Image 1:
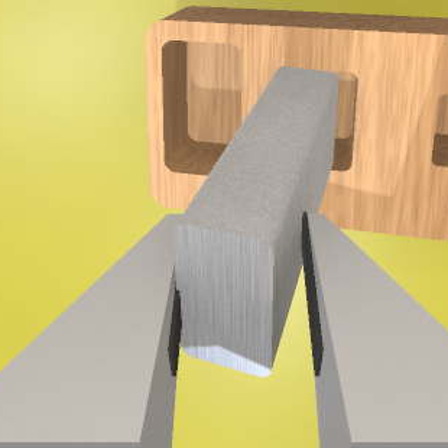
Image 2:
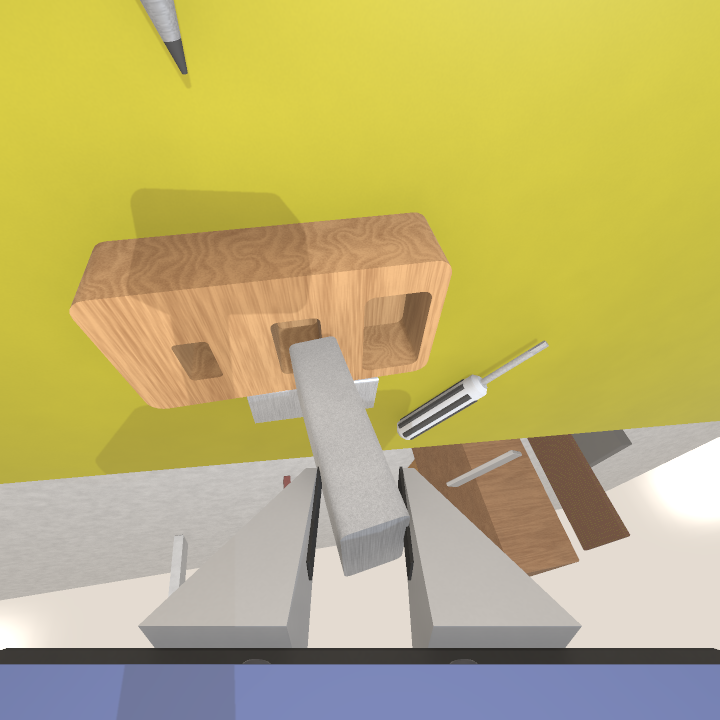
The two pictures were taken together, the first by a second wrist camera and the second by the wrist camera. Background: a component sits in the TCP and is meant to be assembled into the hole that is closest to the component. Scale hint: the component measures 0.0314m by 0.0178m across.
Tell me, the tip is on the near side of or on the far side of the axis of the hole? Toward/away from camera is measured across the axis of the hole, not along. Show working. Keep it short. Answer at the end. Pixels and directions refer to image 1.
Image 1: tip at (305, 118), hole at (324, 121)
Image 2: tip at (316, 370), hole at (299, 348)
Let g be the gap along the axis, d the offset away from image 1's camera, and s the offset to the right in image 1
s ≈ -5.6 mm
In image 1 it looks 0.1 mm out along the axis: 0.35 g + 0.93 d + 0.05 s = 0.1
In image 2 it looks 9.2 mm out along the axis: 0.77 g - 0.63 d - 0.06 s = 9.2
Solving: g = 9.1 mm, d = -3.0 mm
Final answer: Near side
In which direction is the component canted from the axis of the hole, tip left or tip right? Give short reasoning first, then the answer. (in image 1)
Tip at (305, 118)
50 mm back along its center line: (255, 231)
If it were straight, that would be at (283, 205)
The difference has a component of 24.2 px left
At about 4.95 px/mm, that's 24.2 / 4.95 = 4.9 mm
Its rear end leans asin(4.9 / 50) = 6° that way, so its tip points right
Final answer: Right
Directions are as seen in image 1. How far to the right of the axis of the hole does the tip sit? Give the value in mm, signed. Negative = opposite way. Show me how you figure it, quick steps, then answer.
Tip at (305, 118), hole at (324, 121)
Gap along the axis ≈ 9.0 mm
Pushed straight in, it lands at (307, 108)
Its miss has a component of 18.7 px left
Scale that way ≈ 3.32 px/mm
Offset = 18.7 / 3.32 = 5.6 mm
Final answer: -5.6
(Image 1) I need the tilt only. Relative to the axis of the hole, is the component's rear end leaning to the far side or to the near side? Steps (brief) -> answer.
Tip at (305, 118)
50 mm back along its center line: (255, 231)
If it were straight, that would be at (283, 205)
The difference has a component of 34.7 px to the far side
At about 4.37 px/mm, that's 34.7 / 4.37 = 7.9 mm
Its rear end leans asin(7.9 / 50) = 9° that way, so its tip points to the near side
Final answer: Far side
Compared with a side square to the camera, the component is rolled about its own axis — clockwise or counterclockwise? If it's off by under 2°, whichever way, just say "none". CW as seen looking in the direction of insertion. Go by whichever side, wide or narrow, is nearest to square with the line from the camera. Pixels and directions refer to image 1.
Counterclockwise
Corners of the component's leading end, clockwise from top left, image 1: (276, 65), (339, 72), (332, 169), (274, 159)
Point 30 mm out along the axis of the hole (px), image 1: (318, 163)
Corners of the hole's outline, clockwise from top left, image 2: (269, 323), (320, 317), (325, 368), (282, 374)
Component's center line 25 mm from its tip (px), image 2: (332, 419)
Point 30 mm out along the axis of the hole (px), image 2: (307, 414)
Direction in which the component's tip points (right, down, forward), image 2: [-0.30, -0.67, 0.68]
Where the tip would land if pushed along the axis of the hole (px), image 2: (313, 352)
